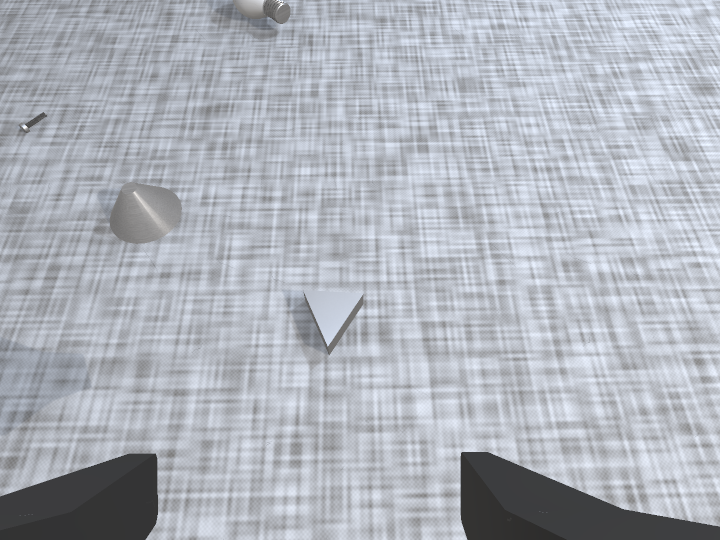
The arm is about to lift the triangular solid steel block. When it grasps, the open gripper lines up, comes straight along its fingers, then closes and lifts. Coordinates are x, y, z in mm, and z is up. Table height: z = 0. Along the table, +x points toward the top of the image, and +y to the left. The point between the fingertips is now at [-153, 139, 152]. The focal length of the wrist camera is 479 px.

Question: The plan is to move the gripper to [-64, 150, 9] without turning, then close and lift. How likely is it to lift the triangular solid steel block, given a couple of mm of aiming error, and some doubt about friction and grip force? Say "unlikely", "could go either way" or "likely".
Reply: could go either way
